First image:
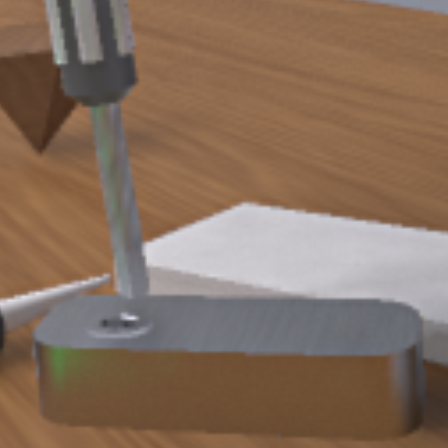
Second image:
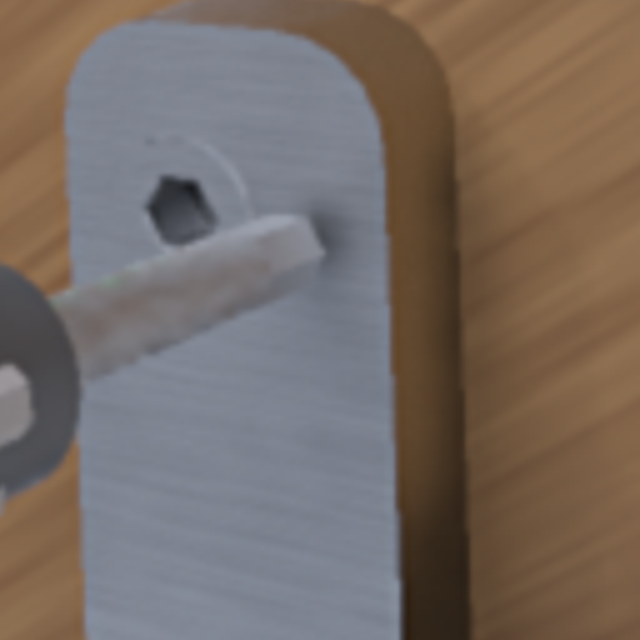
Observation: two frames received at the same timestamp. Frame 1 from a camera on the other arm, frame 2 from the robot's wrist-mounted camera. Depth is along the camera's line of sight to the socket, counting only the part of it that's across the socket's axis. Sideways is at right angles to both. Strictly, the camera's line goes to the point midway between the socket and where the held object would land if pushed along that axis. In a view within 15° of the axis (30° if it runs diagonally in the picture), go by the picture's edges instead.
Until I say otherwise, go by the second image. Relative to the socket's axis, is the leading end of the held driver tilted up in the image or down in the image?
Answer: Down

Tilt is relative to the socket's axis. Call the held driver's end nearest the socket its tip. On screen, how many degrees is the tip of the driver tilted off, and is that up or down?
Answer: 5°, down

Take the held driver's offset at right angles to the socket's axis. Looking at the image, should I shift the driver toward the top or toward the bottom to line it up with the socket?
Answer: Shift it toward the top of the image.

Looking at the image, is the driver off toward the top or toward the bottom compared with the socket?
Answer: It's off toward the bottom of the image.

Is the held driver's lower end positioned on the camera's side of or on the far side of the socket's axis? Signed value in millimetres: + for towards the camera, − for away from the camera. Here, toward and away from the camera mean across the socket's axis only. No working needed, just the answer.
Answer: 9.7

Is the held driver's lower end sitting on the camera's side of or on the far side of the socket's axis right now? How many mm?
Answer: 9.7 mm to the camera's side
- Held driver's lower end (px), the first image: (136, 293)
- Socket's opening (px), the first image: (118, 321)
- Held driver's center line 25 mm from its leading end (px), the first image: (116, 179)
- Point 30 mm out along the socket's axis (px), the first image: (106, 177)
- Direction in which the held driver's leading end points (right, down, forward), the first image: [0.17, 0.98, 0.06]
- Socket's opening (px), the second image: (178, 215)
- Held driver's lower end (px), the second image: (292, 248)
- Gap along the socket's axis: 1.7 mm
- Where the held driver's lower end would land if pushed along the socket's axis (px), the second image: (301, 243)
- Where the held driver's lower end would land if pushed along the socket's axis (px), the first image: (136, 301)

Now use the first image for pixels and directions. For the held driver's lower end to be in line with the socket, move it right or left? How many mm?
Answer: 4.2 mm left

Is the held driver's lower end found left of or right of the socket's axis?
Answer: Right
